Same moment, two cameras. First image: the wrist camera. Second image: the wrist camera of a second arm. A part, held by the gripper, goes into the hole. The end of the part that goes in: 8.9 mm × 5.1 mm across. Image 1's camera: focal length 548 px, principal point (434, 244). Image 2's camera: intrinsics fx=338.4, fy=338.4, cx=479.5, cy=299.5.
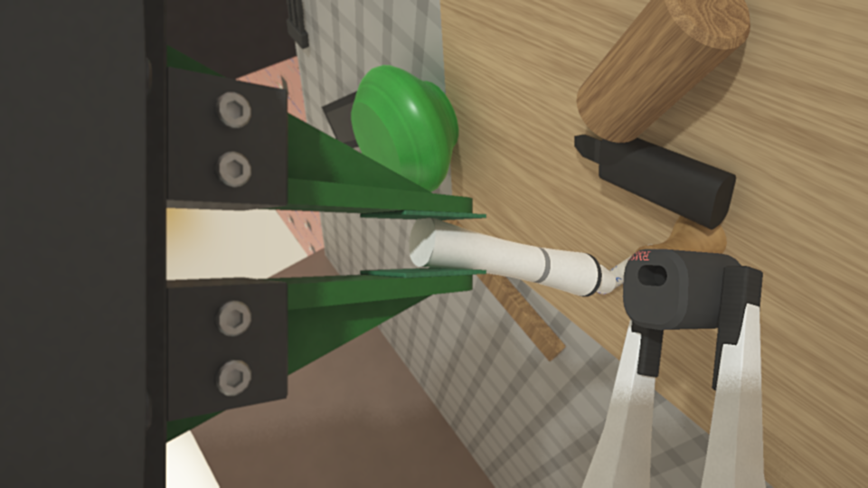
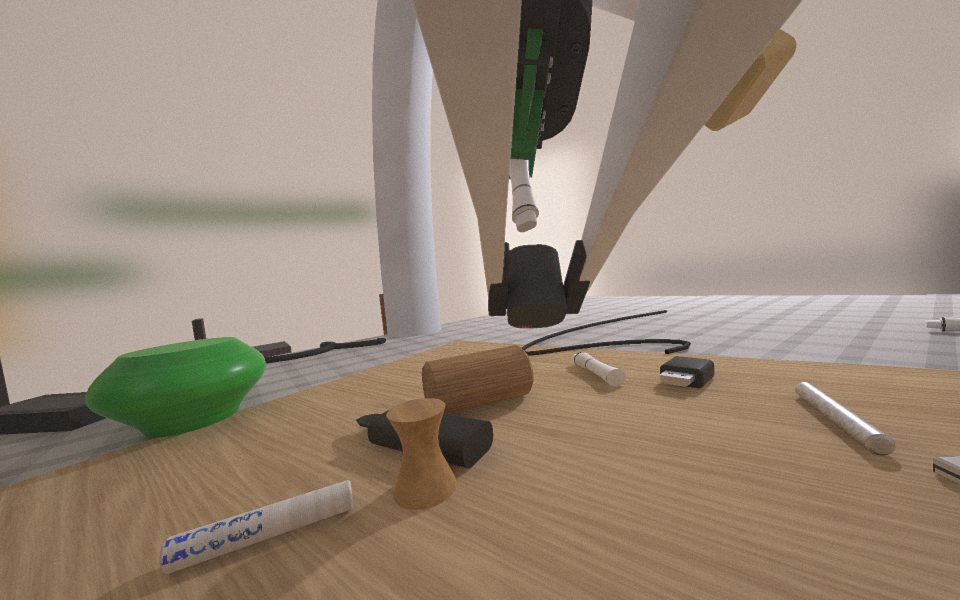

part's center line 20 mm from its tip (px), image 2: (522, 194)
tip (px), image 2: (526, 226)
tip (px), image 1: (603, 278)
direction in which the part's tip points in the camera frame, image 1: [0.86, 0.18, 0.47]
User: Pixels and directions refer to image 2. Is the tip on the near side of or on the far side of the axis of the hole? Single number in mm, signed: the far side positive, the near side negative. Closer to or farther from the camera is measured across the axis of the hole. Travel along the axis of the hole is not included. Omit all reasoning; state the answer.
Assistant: -1.4
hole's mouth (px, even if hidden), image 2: (530, 263)
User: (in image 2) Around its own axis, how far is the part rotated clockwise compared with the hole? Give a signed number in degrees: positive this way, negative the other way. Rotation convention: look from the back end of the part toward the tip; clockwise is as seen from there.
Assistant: 29
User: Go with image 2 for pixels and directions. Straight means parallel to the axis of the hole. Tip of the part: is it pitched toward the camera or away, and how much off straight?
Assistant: Toward, 7°
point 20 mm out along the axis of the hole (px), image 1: (594, 272)
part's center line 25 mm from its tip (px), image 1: (522, 261)
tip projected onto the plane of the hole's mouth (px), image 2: (530, 261)
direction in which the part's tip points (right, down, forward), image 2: [0.02, 0.83, -0.56]
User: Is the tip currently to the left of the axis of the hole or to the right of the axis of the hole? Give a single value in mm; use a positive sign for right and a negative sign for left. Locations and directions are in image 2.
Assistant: 0.1
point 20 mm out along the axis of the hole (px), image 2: (526, 222)
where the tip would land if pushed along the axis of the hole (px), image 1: (651, 280)
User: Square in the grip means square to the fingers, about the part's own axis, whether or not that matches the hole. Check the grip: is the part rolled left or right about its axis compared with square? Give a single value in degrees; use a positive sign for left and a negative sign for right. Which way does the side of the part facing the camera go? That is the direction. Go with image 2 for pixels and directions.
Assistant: 29
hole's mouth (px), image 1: (652, 275)
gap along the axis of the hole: 17.0 mm
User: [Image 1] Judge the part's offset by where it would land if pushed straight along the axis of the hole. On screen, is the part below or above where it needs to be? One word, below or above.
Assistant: below
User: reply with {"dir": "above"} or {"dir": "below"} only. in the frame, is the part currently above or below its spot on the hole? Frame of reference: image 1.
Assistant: {"dir": "below"}
